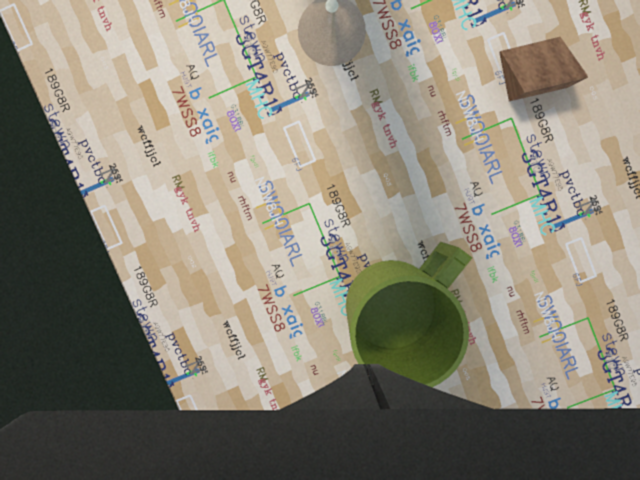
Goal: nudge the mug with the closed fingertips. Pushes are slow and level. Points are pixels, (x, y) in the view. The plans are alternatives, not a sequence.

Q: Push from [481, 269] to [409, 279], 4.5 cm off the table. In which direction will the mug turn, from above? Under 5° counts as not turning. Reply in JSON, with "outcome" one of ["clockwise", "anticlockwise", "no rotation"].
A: {"outcome": "anticlockwise"}

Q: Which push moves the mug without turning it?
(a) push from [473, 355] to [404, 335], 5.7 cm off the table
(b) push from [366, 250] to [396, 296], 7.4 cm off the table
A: (b)
